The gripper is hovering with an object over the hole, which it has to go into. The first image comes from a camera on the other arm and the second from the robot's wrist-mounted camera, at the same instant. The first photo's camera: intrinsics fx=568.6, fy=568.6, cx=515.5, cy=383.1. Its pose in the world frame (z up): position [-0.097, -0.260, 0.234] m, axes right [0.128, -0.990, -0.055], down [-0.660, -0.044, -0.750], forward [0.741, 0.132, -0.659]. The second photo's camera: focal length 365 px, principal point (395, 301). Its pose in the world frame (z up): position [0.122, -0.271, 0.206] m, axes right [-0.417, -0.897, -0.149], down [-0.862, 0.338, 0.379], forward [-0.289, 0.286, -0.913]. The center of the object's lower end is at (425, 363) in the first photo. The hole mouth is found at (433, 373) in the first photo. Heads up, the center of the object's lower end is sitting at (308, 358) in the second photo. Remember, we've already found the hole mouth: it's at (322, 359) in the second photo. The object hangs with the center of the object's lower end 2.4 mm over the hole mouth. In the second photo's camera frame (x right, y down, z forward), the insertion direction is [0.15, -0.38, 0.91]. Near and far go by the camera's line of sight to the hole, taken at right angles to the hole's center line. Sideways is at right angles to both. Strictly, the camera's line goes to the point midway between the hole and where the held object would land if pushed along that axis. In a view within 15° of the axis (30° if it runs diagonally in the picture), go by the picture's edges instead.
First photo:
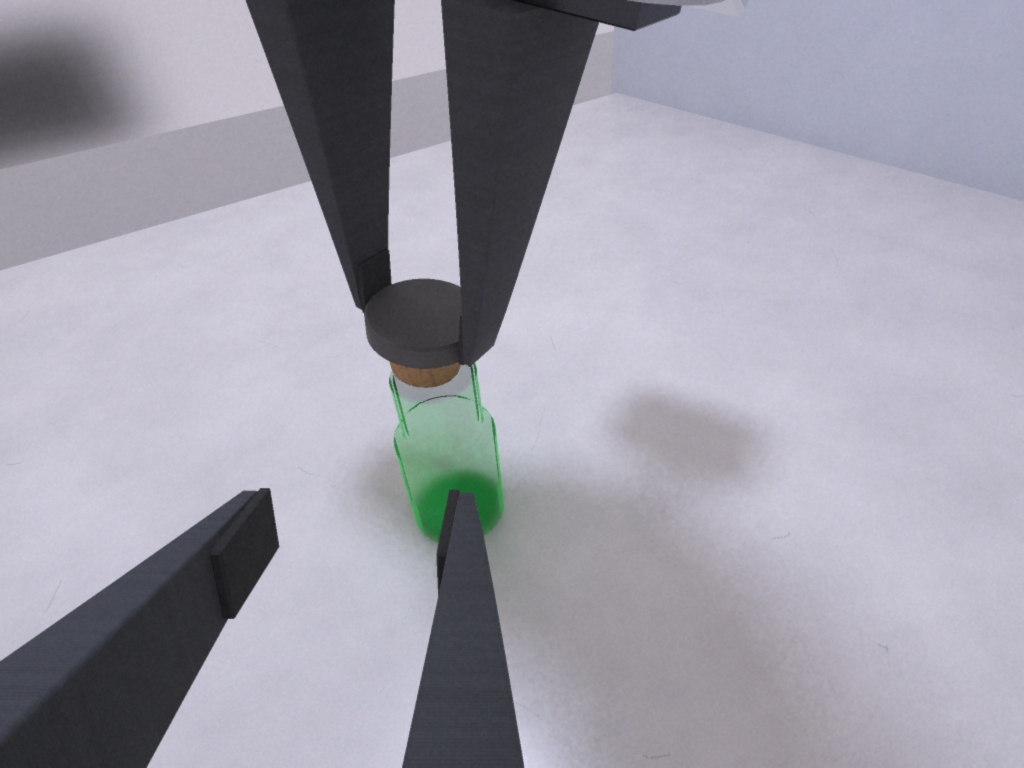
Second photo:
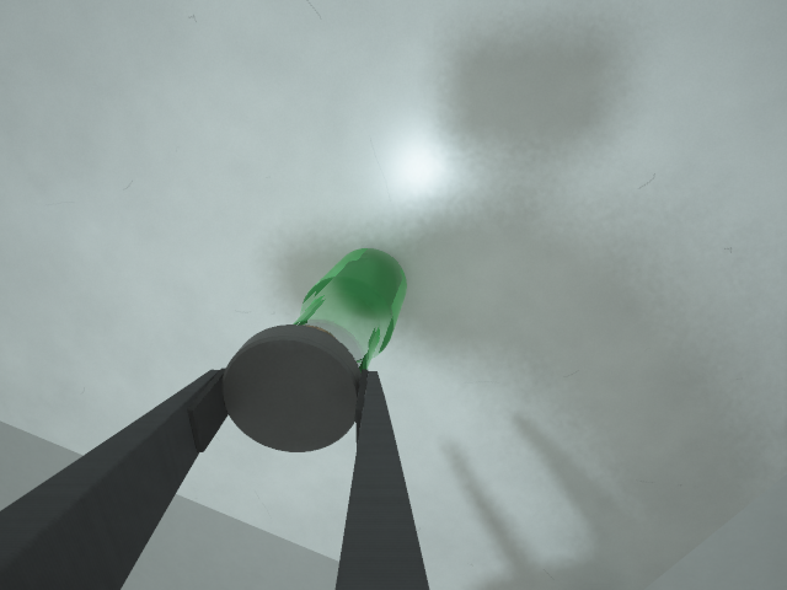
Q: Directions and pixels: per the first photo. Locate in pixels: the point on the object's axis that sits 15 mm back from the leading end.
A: (425, 335)

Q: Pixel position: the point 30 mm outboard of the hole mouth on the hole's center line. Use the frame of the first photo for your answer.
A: (420, 312)

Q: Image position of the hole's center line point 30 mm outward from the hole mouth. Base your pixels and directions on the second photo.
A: (291, 408)

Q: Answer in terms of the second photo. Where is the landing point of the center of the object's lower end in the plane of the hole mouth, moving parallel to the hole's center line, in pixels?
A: (311, 354)

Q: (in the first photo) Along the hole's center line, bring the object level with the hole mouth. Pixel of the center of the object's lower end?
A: (426, 368)

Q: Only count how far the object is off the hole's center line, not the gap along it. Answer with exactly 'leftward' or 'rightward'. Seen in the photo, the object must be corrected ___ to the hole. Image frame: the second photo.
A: rightward

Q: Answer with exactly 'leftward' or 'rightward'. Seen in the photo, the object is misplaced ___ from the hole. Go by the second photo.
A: leftward

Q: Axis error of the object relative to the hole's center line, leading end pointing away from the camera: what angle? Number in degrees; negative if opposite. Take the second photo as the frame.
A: 7

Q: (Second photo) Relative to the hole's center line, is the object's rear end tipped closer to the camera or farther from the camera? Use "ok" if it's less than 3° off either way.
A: Closer

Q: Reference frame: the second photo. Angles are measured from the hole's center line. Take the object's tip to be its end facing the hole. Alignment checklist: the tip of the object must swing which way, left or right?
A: right

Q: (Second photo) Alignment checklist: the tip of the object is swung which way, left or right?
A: left

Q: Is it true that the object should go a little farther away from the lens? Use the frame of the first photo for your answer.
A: No

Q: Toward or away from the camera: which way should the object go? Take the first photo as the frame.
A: Toward the camera

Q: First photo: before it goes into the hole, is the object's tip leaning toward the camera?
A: no

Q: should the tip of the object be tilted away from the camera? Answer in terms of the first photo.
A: no
